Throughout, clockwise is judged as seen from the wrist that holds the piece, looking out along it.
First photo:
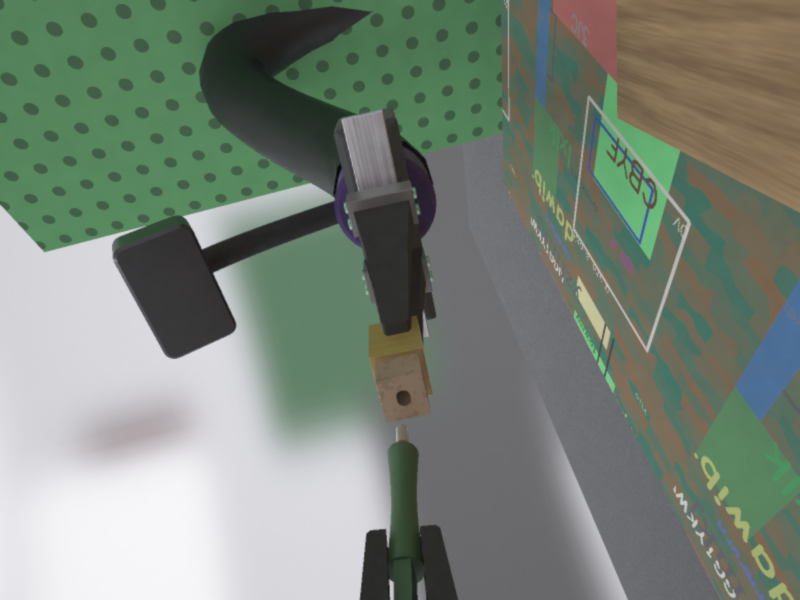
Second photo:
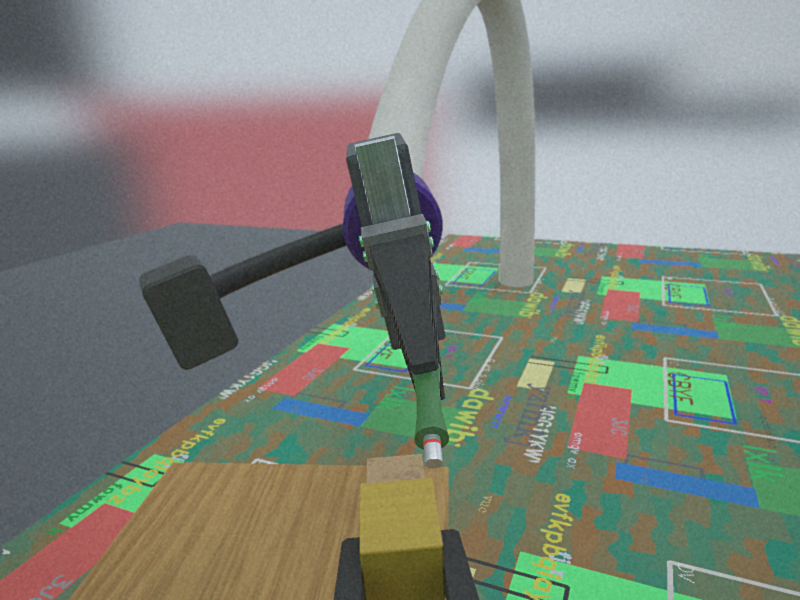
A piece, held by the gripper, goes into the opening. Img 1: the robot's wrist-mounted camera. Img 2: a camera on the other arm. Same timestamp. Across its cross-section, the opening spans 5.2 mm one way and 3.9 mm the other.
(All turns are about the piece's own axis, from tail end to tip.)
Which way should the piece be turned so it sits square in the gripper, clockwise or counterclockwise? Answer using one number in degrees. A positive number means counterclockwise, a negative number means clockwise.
-8
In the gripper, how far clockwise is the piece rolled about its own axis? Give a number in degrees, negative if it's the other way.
-8
